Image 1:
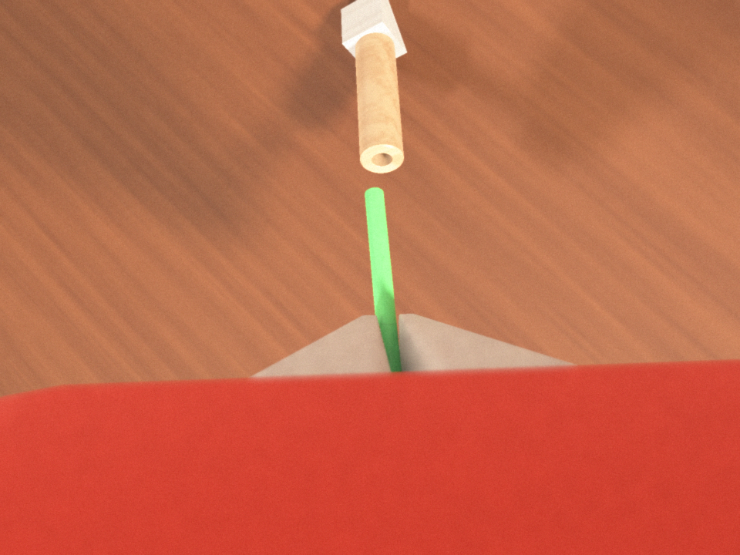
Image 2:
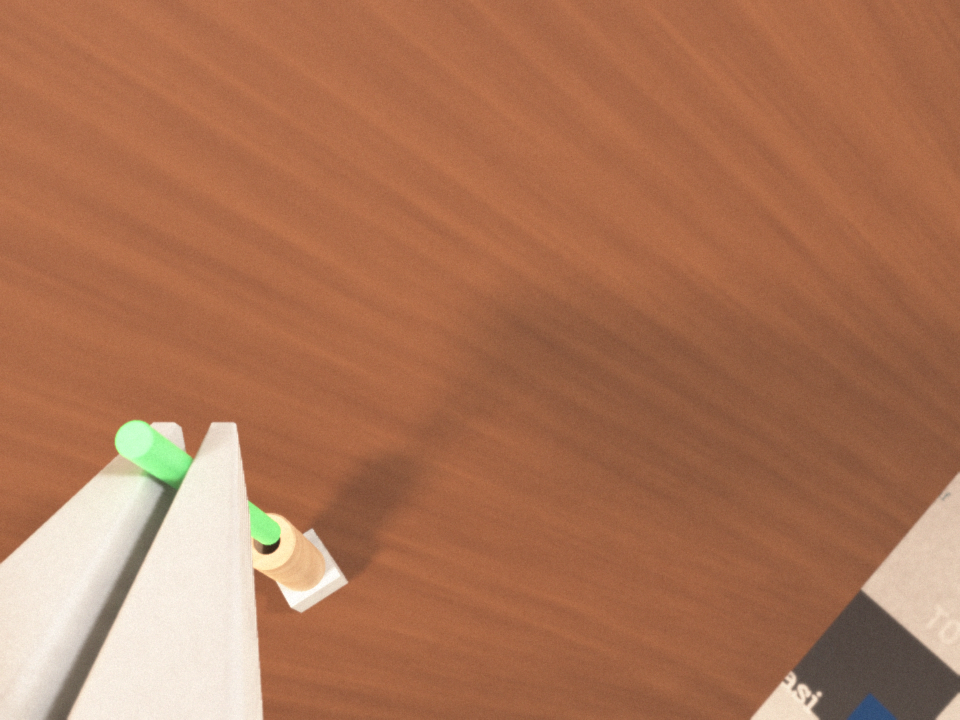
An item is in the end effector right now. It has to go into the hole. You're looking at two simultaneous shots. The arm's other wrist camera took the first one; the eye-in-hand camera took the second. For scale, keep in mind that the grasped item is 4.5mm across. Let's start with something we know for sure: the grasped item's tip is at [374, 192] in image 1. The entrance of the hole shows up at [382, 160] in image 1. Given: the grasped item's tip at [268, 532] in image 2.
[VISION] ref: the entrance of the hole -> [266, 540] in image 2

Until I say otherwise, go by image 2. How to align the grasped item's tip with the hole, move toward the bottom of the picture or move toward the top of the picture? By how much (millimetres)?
0.0 mm

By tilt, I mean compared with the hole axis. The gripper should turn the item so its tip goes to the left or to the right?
So the tip goes to the left.
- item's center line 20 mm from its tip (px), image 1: [380, 262]
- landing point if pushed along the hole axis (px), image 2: [279, 540]
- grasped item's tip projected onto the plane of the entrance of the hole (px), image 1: [372, 160]

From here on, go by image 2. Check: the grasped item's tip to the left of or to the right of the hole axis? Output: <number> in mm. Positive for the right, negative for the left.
2.4

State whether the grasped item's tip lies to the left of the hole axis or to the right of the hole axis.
right
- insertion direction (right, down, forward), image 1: [-0.04, -0.86, 0.51]
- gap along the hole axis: 10.0 mm
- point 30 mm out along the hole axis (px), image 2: [229, 512]
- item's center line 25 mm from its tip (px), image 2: [232, 506]
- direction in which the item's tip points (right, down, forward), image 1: [-0.07, -0.86, 0.51]
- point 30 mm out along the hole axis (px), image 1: [388, 262]
